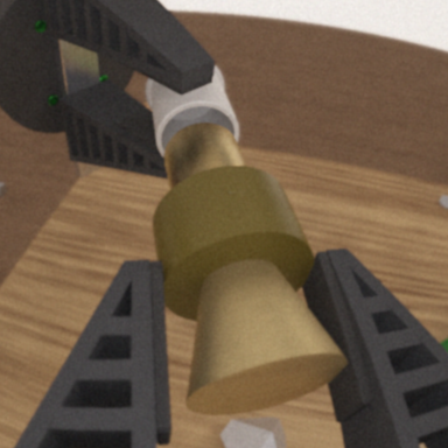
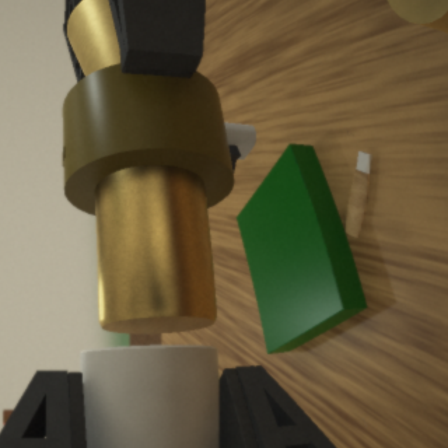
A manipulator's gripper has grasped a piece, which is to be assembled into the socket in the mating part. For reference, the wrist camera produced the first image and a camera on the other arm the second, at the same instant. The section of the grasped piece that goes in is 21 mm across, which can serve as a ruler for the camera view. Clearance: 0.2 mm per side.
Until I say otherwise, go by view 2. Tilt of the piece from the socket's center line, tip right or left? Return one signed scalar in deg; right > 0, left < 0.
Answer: 0

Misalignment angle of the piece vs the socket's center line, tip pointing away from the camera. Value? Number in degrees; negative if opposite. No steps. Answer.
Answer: -2

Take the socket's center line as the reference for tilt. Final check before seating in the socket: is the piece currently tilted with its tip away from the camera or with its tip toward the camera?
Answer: It is tilted with its tip 2° toward the camera.

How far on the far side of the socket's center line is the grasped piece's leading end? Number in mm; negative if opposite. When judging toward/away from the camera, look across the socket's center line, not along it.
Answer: 0

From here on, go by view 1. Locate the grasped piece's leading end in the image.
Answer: (200, 152)

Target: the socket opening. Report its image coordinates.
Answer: (198, 138)

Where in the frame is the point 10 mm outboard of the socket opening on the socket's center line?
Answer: (204, 159)

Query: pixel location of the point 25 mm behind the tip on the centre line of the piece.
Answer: (220, 216)

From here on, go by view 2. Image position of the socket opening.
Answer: (148, 350)

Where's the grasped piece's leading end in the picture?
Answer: (158, 326)

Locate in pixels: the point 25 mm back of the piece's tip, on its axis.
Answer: (150, 194)

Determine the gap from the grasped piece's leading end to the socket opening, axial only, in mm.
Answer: 4

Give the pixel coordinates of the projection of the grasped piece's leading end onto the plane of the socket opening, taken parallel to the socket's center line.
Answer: (158, 350)

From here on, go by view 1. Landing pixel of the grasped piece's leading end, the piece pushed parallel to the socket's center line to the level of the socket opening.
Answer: (198, 143)

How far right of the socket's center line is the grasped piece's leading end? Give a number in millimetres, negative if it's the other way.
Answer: 0

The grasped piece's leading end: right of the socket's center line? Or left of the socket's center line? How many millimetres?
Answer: 0 mm
